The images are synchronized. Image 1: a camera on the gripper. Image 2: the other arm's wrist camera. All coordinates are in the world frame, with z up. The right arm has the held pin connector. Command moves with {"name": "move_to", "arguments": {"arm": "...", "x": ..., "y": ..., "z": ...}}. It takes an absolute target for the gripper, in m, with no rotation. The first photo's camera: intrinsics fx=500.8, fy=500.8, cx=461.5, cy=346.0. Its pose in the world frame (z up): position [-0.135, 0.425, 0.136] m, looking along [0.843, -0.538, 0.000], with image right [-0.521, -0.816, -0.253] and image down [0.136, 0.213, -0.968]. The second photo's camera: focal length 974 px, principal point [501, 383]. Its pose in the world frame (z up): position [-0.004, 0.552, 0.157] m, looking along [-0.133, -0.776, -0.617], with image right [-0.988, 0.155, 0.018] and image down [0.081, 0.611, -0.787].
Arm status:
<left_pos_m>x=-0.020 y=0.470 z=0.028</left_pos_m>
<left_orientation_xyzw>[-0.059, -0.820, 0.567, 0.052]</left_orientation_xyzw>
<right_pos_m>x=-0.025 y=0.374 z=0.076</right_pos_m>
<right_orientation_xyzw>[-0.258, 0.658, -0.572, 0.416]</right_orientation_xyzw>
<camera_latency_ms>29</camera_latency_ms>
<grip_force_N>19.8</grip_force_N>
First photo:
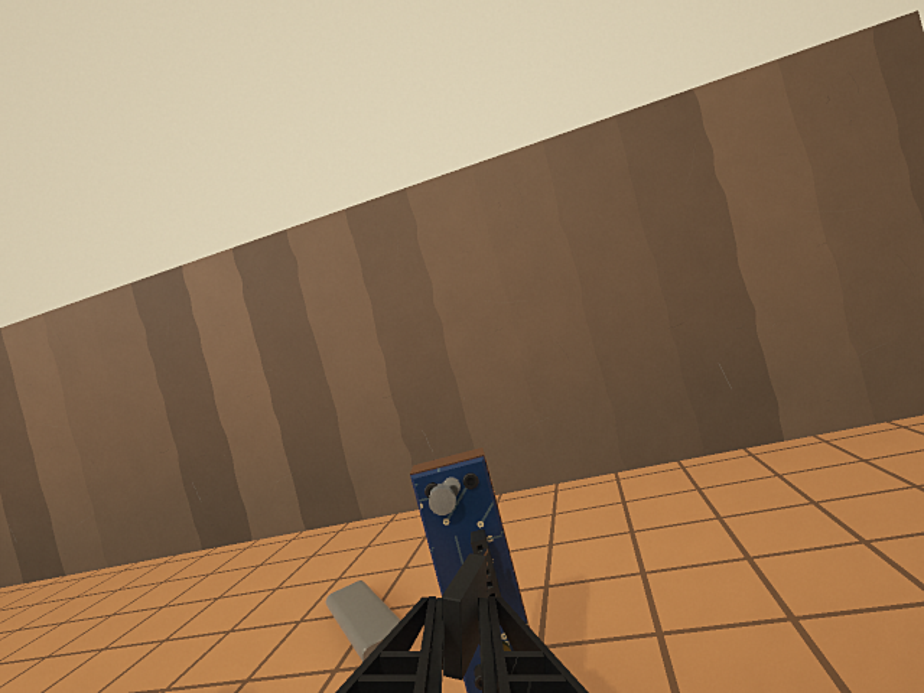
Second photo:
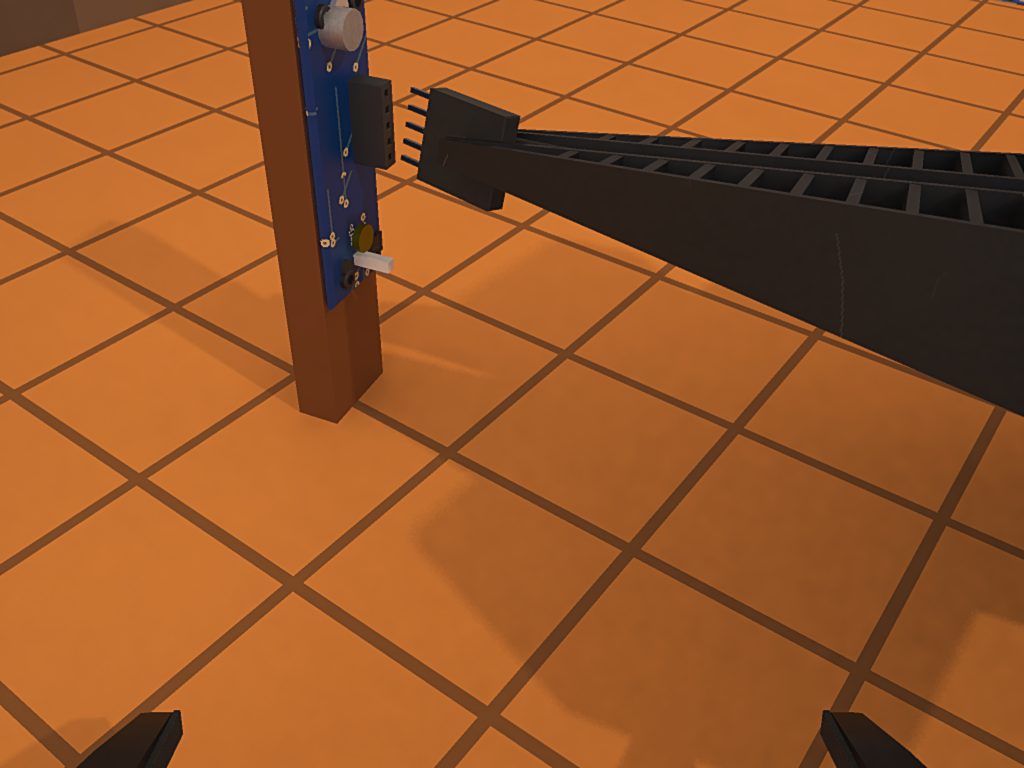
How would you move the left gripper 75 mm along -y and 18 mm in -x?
{"name": "move_to", "arguments": {"arm": "left", "x": -0.038, "y": 0.395, "z": 0.028}}
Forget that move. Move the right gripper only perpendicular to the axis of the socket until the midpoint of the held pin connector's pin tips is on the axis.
{"name": "move_to", "arguments": {"arm": "right", "x": -0.025, "y": 0.374, "z": 0.075}}
